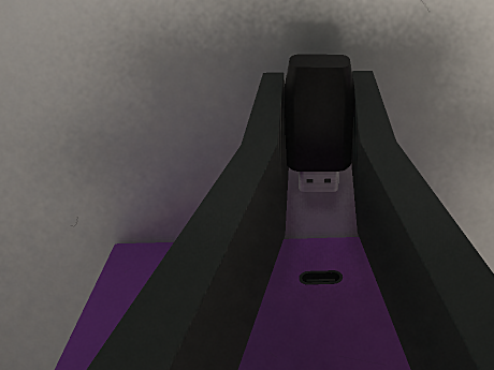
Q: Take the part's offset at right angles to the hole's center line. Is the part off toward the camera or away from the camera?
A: toward the camera

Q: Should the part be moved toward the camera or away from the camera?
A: away from the camera

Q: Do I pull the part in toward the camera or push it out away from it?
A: Push it out away from the camera, 2.8 mm.

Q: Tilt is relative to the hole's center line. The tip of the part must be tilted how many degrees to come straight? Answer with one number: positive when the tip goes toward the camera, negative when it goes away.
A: +8.4°

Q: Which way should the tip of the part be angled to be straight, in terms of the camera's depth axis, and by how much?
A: Toward the camera, 8.4°
